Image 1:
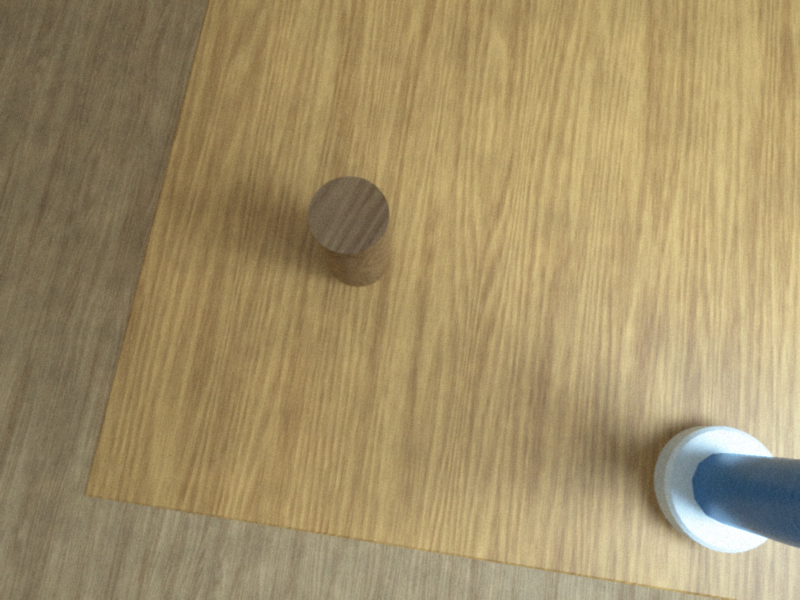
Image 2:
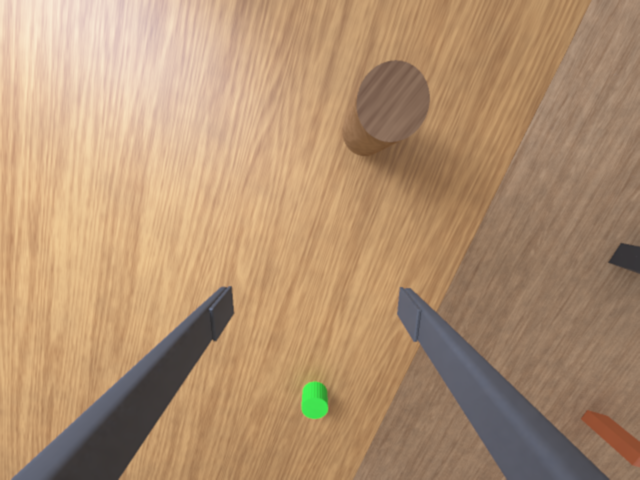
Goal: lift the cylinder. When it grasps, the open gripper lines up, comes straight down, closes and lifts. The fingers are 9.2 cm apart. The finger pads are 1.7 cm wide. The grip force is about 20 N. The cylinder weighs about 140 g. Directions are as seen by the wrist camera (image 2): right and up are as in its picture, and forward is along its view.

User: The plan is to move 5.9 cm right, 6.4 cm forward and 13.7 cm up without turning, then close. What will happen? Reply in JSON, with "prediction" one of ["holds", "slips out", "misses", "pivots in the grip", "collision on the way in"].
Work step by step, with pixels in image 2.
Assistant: Open fingertips: [333, 114] and [443, 116]
Their height above the table: 7.7 cm
Way in: clear.
The fingers overlap it by 2.2 cm from their tips.
Width at the pads: 5.4 cm
Once gripped, the pads press on it head-on.
Weight: about 140 g
Center of mass: [376, 120], 0.3 cm horizontally from the middle of where it's gripped
The pads can hold that.
Answer: {"prediction": "holds"}

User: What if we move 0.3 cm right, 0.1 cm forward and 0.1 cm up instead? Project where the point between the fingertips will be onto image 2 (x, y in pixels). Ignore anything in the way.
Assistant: [321, 297]

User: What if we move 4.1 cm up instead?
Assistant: [316, 226]
